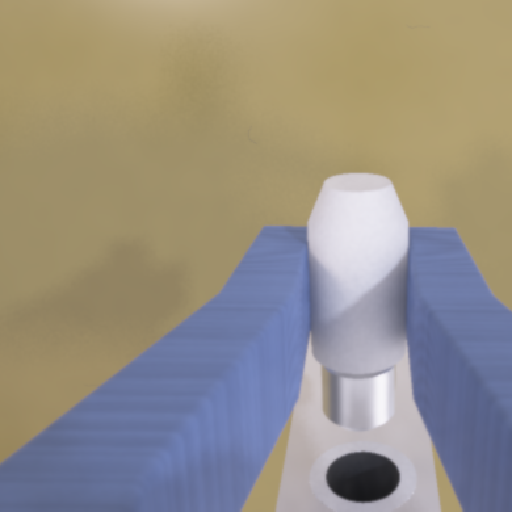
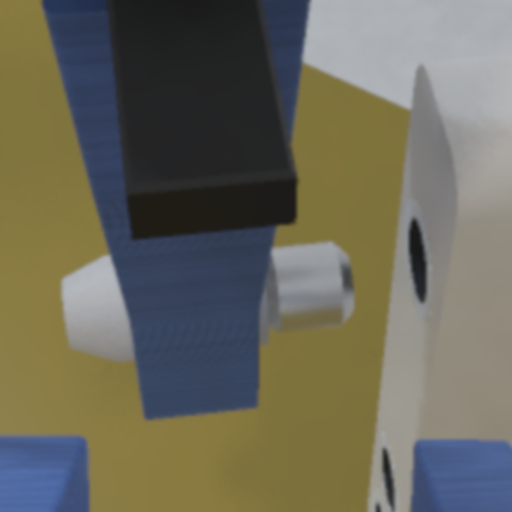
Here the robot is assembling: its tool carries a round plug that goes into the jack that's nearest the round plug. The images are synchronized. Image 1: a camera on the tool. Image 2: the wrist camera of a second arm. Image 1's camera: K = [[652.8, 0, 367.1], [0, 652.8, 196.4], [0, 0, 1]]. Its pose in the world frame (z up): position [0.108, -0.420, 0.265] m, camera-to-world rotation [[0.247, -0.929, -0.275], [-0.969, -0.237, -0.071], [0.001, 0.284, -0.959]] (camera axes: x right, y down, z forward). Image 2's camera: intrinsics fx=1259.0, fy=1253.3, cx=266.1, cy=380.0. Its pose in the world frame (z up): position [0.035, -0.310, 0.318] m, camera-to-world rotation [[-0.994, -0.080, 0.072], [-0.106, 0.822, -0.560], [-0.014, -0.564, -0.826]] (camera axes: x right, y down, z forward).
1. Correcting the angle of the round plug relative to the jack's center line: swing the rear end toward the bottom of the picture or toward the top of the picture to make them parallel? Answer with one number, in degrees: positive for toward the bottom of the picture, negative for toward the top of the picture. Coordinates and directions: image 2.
0.4
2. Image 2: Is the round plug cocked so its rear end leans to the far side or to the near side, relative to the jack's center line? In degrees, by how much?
near side, 1.4°
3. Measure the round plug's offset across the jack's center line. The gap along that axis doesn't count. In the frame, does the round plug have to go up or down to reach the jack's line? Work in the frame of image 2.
It has to go up in the frame.
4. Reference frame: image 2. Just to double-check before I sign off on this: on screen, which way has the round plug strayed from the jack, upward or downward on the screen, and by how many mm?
Downward, 2 mm
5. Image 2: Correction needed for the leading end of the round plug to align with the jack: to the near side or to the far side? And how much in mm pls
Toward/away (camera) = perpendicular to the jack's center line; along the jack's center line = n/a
near side, 2 mm
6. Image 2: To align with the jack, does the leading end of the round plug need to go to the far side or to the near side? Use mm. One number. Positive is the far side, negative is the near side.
-2
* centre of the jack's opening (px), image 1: [363, 475]
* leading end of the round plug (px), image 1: [359, 414]
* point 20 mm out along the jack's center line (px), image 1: [363, 380]
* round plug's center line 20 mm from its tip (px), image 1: [358, 317]
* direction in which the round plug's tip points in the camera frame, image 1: [0.00, 0.95, 0.31]
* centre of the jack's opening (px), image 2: [417, 260]
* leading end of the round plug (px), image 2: [348, 283]
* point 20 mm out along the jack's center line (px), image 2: [292, 274]
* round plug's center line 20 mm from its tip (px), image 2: [223, 296]
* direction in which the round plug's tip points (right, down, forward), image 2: [0.99, -0.11, 0.09]
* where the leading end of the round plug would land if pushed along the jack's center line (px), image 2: [417, 275]
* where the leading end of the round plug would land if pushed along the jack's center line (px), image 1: [358, 465]
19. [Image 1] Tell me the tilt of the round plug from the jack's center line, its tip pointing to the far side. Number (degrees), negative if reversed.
1.3
